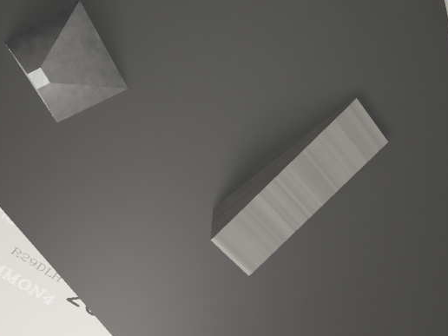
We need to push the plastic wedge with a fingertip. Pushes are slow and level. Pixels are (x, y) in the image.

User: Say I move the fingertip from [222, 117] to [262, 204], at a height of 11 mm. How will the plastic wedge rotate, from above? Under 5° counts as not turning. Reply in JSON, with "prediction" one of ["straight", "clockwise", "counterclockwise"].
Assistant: {"prediction": "counterclockwise"}
